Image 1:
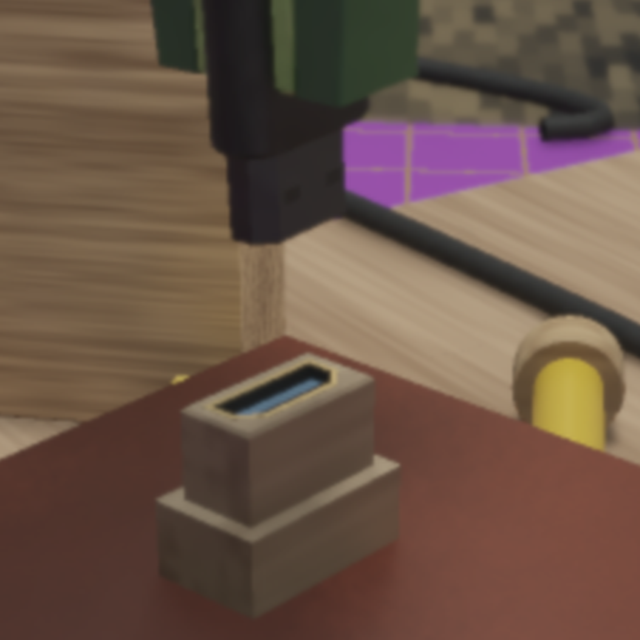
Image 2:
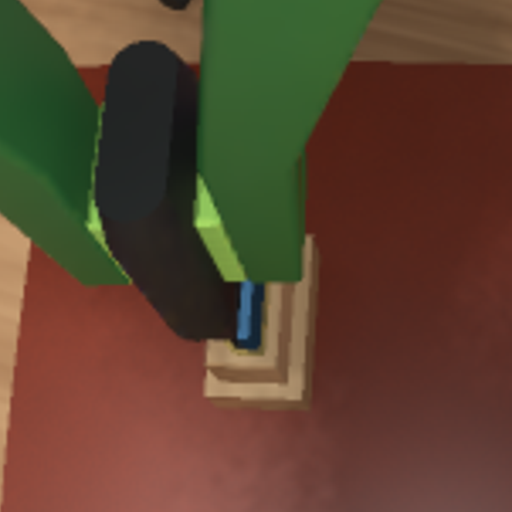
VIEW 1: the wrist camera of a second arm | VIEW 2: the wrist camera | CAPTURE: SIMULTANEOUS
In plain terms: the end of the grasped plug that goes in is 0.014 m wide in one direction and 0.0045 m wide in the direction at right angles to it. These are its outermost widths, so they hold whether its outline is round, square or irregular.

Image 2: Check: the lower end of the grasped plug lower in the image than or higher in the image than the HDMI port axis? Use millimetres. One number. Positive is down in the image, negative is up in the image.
3.1
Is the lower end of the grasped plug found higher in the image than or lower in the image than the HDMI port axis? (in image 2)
lower
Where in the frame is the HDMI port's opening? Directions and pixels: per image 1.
(279, 391)
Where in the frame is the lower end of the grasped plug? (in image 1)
(296, 224)
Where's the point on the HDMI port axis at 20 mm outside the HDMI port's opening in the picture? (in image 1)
(277, 194)
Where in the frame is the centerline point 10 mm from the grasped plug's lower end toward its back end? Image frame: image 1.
(291, 121)
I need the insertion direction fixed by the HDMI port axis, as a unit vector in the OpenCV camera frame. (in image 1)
[-0.03, 0.83, 0.56]
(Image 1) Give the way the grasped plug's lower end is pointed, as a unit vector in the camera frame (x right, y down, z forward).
[0.01, 0.83, 0.56]
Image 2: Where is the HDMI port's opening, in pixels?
(245, 294)
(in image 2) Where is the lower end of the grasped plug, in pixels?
(219, 279)
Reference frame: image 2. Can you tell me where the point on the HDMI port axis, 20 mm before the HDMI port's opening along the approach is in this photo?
(210, 241)
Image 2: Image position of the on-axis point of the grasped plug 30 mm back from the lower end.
(156, 165)
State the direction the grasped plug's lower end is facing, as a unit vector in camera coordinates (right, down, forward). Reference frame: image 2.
[0.00, 0.23, 0.97]
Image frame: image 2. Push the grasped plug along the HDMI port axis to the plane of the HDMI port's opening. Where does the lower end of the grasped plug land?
(246, 317)
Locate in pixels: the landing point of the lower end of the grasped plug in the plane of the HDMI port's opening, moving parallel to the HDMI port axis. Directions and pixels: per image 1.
(297, 380)
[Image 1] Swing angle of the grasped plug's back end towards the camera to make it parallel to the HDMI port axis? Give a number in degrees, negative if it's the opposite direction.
0
